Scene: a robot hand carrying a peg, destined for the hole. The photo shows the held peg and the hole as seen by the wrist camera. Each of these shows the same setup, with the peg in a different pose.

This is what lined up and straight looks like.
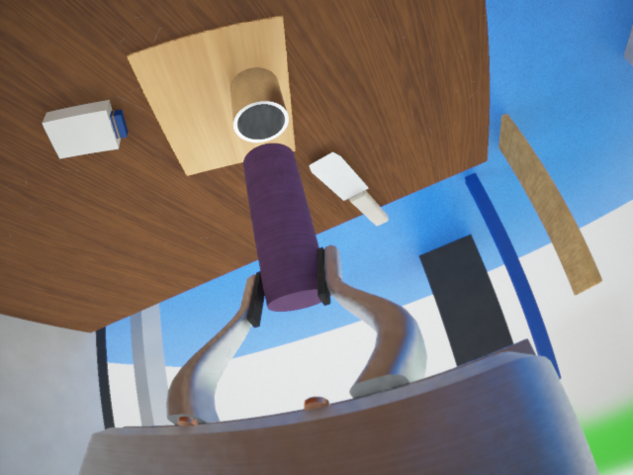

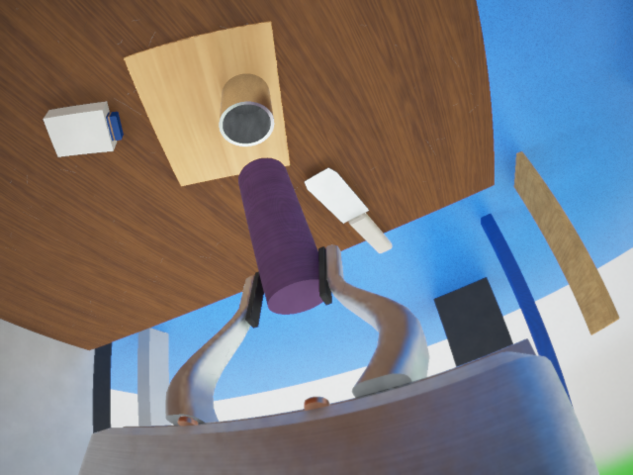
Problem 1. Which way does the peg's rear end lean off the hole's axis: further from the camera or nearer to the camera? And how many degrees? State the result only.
4° nearer
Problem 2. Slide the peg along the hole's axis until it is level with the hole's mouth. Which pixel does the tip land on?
(259, 144)

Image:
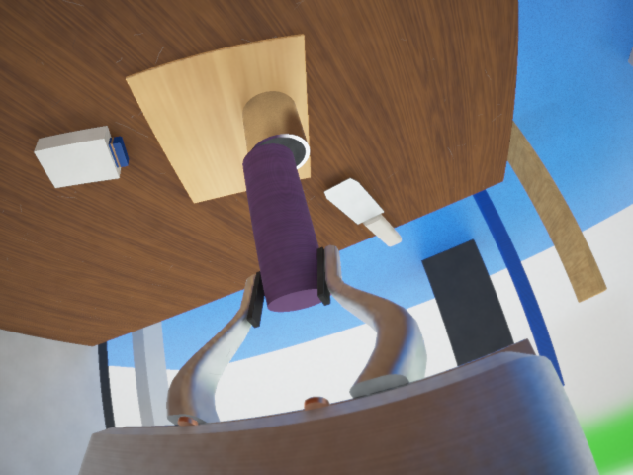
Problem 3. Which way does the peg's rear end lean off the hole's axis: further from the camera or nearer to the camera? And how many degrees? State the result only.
0°
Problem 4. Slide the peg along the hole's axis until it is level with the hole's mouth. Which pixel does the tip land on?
(268, 161)

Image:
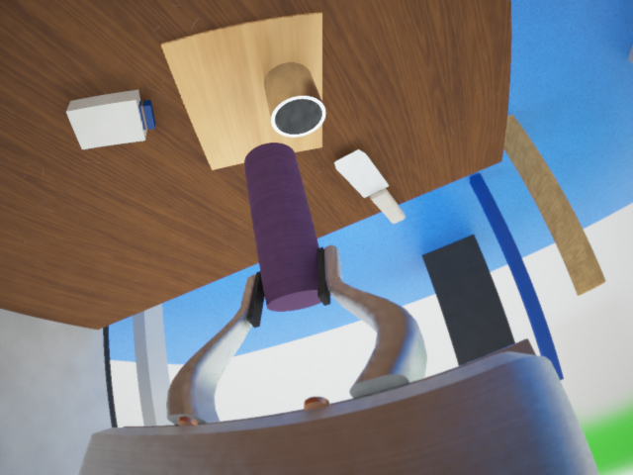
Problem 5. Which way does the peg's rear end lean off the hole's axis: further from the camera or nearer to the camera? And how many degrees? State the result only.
0°
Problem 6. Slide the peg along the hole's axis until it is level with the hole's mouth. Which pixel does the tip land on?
(263, 124)

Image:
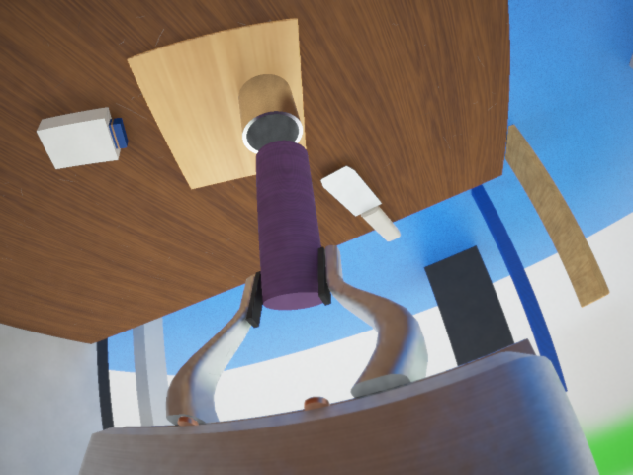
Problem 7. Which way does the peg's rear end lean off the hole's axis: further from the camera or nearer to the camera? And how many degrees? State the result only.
2° further
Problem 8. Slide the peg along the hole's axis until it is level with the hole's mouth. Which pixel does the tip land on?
(278, 141)

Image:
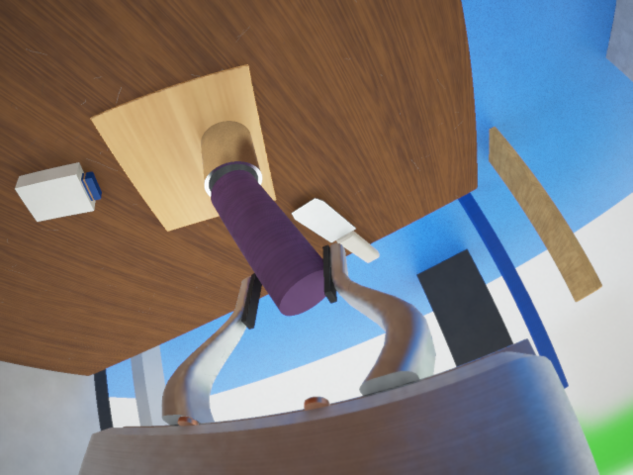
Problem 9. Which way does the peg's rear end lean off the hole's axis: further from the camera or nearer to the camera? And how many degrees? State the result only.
10° nearer
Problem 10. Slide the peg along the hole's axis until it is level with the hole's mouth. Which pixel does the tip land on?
(232, 185)
